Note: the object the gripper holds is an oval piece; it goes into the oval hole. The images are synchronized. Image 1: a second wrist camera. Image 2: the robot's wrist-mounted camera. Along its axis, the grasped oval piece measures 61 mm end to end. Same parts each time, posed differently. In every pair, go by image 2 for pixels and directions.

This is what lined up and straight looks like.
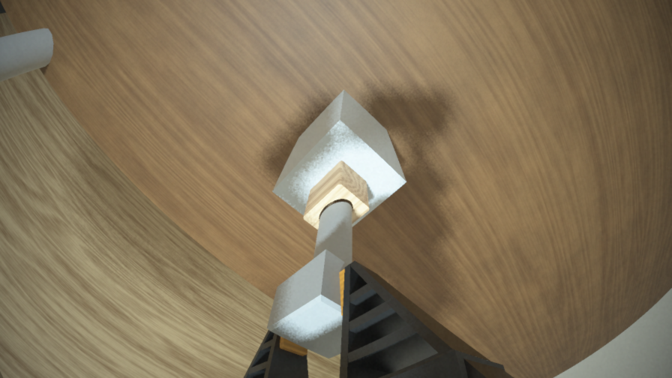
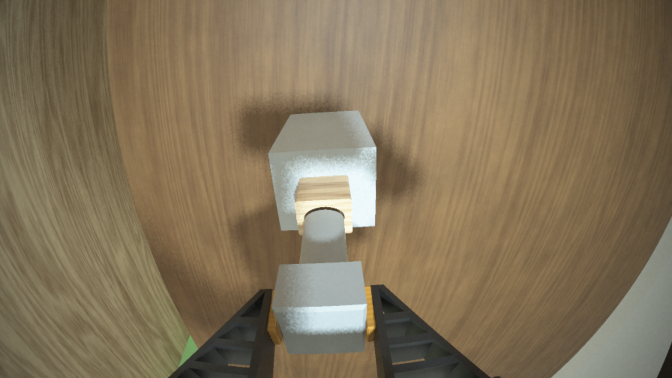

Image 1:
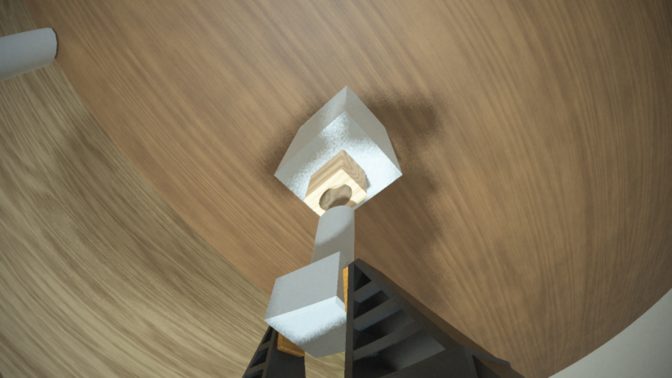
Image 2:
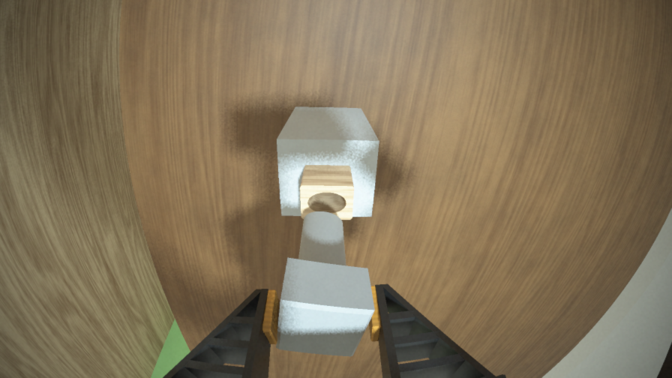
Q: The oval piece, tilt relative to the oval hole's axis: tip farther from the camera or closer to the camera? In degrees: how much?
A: farther, 1°

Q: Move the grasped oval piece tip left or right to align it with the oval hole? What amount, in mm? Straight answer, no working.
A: right, 2 mm

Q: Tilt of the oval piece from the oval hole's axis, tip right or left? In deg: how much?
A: 0°

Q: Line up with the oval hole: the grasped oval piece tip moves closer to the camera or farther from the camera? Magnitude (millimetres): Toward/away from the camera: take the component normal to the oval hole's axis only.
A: closer, 3 mm

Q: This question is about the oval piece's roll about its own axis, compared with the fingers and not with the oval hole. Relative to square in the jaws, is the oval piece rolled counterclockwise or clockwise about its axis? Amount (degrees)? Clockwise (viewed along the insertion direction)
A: clockwise, 14°

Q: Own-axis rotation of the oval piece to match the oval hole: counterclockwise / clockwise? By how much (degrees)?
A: counterclockwise, 9°

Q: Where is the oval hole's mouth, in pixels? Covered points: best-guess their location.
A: (326, 203)

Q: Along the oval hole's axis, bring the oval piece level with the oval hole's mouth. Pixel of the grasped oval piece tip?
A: (323, 208)

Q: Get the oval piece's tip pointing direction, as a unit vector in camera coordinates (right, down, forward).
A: [-0.02, -0.44, 0.90]

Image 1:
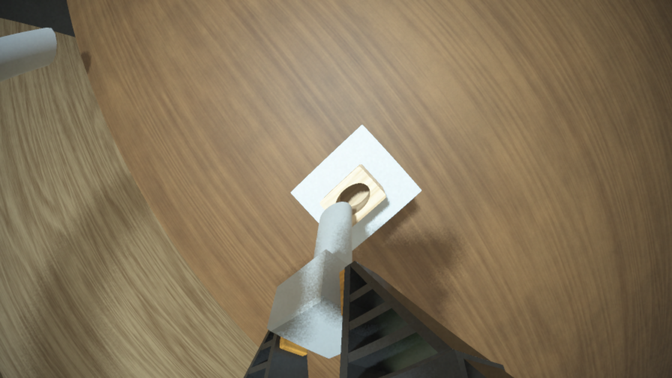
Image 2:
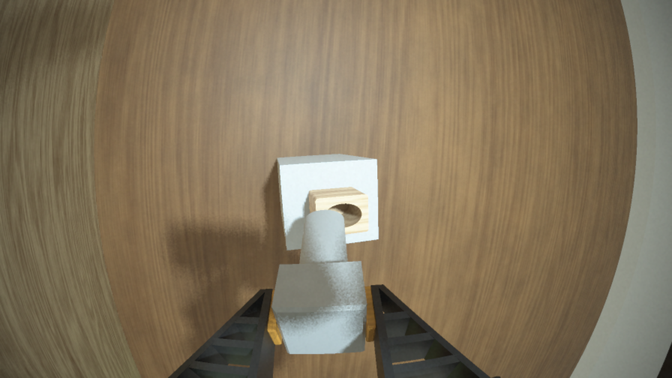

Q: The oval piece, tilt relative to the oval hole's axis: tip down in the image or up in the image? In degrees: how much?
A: up, 18°

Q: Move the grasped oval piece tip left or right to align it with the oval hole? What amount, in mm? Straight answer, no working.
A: right, 10 mm

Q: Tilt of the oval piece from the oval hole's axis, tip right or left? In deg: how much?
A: right, 11°

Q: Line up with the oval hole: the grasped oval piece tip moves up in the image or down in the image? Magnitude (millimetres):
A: 0 mm

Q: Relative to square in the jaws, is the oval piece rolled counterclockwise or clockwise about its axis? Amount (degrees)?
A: 0°

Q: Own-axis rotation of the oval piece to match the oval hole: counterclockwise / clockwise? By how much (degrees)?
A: clockwise, 2°

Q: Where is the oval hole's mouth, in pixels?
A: (343, 215)

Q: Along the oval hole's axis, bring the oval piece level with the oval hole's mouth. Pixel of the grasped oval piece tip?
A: (322, 217)

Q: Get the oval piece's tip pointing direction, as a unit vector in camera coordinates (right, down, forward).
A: [-0.02, -0.46, 0.89]

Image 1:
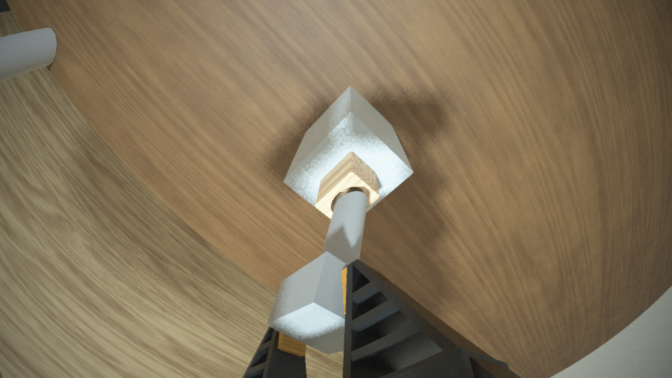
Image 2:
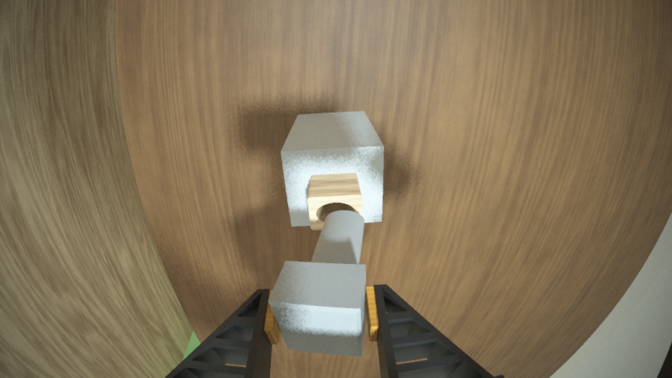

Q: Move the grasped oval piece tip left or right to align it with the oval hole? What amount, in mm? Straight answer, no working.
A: left, 4 mm

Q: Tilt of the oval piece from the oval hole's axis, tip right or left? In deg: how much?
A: right, 10°

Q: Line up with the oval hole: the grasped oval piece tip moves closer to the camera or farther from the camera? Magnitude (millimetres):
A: farther, 2 mm

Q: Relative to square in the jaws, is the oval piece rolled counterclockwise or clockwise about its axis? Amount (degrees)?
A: counterclockwise, 2°

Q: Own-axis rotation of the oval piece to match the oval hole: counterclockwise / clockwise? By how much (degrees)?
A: clockwise, 2°

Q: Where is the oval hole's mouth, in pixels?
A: (335, 213)

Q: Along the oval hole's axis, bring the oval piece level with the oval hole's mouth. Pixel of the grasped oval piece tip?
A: (344, 209)

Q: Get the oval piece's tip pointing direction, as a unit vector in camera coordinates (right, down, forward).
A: [0.15, -0.46, 0.88]

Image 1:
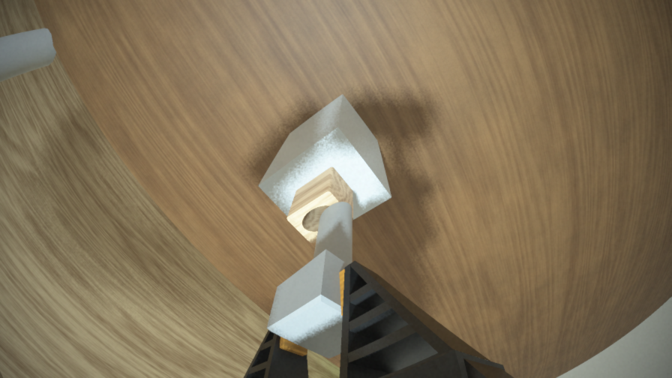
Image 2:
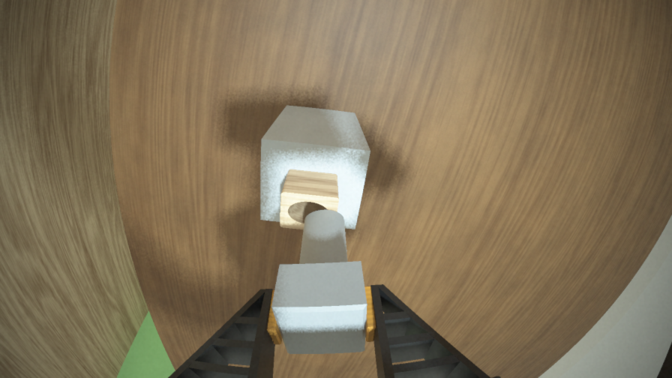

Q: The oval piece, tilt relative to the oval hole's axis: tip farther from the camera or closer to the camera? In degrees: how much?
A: 0°

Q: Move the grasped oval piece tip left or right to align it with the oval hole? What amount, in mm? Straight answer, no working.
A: left, 7 mm

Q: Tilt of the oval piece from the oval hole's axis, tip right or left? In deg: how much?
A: 0°

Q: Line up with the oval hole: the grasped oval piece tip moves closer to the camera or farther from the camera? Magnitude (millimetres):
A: closer, 3 mm

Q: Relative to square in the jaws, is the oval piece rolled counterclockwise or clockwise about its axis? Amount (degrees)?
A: 0°

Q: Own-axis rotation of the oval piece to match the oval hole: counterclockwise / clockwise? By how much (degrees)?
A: clockwise, 10°

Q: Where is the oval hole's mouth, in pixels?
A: (308, 213)

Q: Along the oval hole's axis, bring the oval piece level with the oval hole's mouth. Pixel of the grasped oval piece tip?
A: (324, 219)

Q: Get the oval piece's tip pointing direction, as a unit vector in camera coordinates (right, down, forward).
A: [-0.02, -0.46, 0.89]

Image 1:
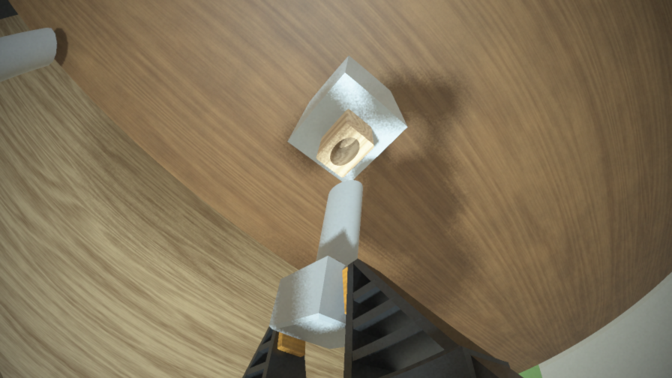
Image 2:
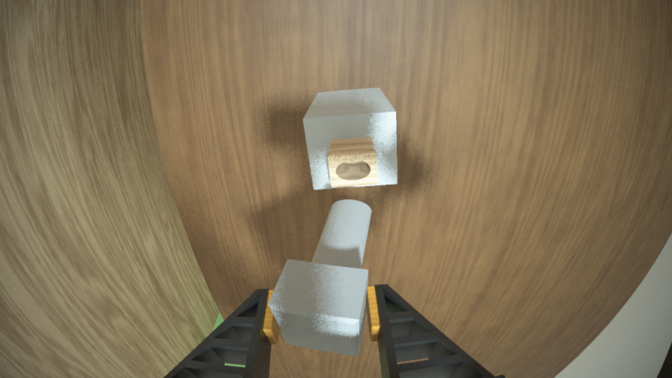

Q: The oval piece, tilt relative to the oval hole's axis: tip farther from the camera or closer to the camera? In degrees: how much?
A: closer, 5°

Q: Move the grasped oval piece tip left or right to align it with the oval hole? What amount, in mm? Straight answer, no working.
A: right, 1 mm

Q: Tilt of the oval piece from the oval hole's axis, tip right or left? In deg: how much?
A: right, 10°

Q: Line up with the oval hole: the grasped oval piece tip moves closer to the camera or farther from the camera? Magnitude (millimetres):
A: closer, 3 mm

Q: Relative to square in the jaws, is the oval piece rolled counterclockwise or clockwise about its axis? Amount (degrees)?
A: counterclockwise, 1°

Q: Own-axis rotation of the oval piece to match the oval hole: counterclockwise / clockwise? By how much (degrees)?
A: counterclockwise, 3°

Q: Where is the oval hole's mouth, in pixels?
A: (353, 170)

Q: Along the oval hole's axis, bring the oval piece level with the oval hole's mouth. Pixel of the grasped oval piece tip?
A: (351, 176)

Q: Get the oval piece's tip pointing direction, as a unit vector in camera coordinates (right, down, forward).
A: [0.21, -0.56, 0.80]
